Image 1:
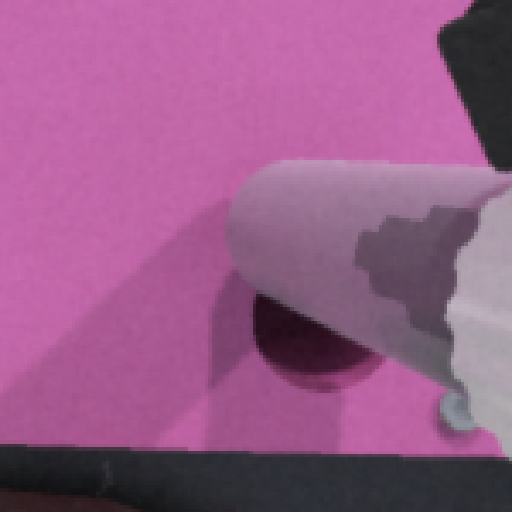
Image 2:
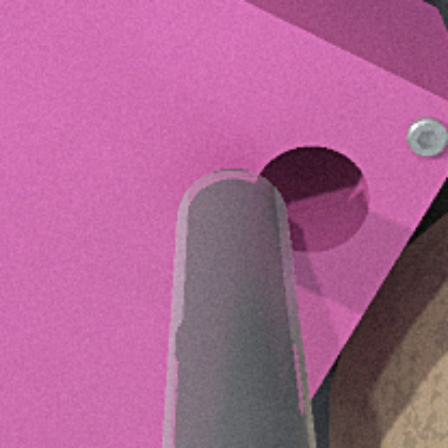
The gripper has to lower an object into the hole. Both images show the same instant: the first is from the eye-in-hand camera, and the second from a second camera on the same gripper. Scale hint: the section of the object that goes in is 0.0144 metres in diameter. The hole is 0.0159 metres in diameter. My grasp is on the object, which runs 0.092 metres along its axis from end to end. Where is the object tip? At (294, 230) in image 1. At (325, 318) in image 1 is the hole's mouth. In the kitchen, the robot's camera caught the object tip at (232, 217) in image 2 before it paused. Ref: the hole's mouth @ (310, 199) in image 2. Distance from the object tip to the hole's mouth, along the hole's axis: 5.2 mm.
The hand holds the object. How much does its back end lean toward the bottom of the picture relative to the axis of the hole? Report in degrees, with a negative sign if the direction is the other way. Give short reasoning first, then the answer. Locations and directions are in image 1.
Tip at (294, 230)
50 mm back along its center line: (440, 268)
If it were straight, that would be at (391, 274)
The difference has a component of 4.9 px toward the top of the picture
At about 14.36 px/mm, that's 4.9 / 14.36 = 0.3 mm
Its back end leans asin(0.3 / 50) = 0° that way
So: 0
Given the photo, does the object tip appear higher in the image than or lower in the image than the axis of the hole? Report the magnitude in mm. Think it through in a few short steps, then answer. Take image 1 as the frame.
Tip at (294, 230), hole at (325, 318)
Gap along the axis ≈ 5.2 mm
Pushed straight in, it lands at (287, 227)
Its miss has a component of 91.7 px toward the top of the picture
Scale that way ≈ 9.44 px/mm
Offset = 91.7 / 9.44 = 9.7 mm
So: 9.7 mm higher
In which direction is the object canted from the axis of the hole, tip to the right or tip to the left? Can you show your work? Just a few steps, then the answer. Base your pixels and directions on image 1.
Tip at (294, 230)
50 mm back along its center line: (440, 268)
If it were straight, that would be at (391, 274)
The difference has a component of 49.1 px to the right
At about 14.07 px/mm, that's 49.1 / 14.07 = 3.5 mm
Its back end leans asin(3.5 / 50) = 4° that way, so its tip points to the left
So: Left
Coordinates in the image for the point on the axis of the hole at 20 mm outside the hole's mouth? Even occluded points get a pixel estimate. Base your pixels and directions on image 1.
(359, 343)
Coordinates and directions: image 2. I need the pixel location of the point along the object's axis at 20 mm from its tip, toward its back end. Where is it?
(234, 292)
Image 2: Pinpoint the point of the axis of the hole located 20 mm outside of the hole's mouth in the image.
(319, 280)
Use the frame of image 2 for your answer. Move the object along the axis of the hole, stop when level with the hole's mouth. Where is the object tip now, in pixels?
(232, 197)
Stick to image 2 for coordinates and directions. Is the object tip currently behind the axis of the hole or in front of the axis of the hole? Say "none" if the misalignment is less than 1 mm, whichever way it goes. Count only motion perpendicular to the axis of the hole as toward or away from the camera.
none
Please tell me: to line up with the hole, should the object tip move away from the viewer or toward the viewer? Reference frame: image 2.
Away
